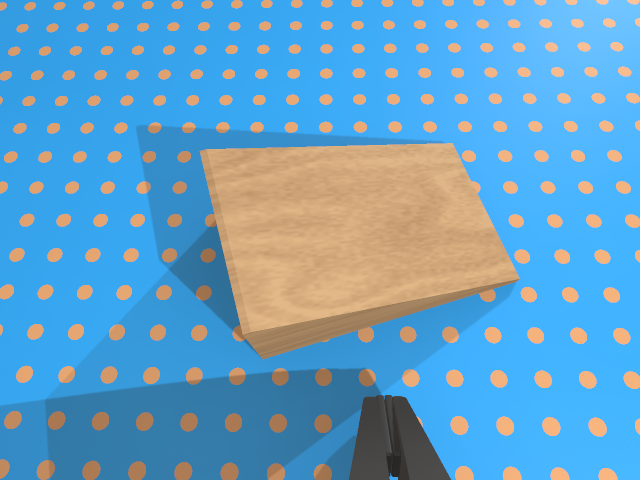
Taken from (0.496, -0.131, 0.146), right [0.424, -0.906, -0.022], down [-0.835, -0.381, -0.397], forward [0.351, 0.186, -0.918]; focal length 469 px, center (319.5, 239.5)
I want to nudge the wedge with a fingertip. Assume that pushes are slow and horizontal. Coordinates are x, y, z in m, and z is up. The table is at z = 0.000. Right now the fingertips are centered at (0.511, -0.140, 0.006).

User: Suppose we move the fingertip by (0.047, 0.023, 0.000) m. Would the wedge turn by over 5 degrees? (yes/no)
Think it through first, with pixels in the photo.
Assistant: The push goes from (383, 405) to (372, 236).
In the photo, it goes mostly up.
The center of mass is at (331, 239). Projected to the push's height, it's at (331, 247).
The push's line passes right of the center of mass.
Pushing up, right of the center of mass, turns it counterclockwise.
Answer: yes
